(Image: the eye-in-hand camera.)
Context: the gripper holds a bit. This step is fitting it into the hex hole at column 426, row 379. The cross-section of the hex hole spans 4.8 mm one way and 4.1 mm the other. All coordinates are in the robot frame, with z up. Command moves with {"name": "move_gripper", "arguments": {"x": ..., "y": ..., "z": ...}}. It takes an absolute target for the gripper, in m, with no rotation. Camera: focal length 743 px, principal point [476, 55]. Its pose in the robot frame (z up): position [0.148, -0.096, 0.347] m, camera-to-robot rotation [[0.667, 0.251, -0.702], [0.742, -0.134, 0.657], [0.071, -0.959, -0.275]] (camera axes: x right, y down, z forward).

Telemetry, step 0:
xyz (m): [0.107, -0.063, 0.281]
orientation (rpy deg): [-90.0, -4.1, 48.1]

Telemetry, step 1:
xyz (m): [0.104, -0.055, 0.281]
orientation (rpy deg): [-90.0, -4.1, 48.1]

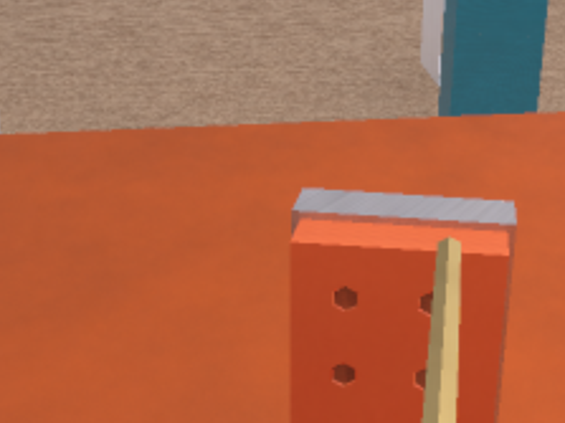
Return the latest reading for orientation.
[-90.0, -4.1, 48.1]
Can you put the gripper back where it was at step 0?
{"name": "move_gripper", "arguments": {"x": 0.107, "y": -0.063, "z": 0.281}}
